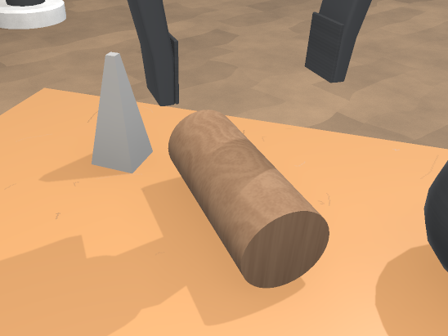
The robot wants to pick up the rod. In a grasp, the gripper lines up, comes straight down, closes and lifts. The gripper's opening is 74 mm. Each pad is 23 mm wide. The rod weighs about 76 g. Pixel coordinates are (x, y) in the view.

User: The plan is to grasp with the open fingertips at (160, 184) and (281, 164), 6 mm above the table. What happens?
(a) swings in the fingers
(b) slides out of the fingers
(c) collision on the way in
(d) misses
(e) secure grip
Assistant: e
